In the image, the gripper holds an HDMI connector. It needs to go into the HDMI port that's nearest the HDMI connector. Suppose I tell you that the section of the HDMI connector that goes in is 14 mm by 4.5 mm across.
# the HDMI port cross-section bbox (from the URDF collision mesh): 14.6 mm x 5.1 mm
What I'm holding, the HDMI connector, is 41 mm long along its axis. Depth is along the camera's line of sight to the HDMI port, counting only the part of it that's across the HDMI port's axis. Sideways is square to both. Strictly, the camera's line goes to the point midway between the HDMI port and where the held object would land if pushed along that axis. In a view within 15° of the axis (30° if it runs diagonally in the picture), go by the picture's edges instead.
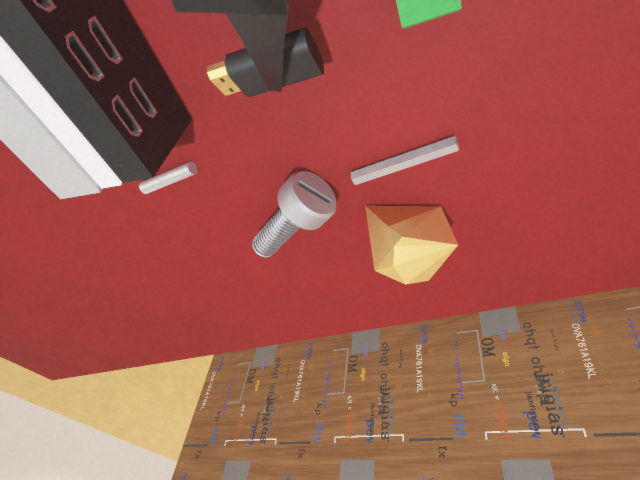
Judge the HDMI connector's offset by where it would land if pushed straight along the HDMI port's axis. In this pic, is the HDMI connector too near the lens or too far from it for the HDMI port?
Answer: Too near

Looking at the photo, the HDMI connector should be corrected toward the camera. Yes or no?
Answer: No

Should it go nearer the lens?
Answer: No

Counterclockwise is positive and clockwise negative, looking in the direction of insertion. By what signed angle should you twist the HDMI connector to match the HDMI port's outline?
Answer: -26°

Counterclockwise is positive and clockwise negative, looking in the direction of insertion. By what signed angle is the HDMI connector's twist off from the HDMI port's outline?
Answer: +26°

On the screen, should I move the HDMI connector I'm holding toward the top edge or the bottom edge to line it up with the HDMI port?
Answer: top

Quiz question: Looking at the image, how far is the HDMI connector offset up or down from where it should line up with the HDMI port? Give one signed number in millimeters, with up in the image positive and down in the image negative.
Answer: -1 mm

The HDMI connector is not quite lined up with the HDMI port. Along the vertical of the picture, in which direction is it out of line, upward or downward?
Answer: Downward

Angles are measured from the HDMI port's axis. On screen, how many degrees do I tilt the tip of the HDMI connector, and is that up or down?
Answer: 3°, up
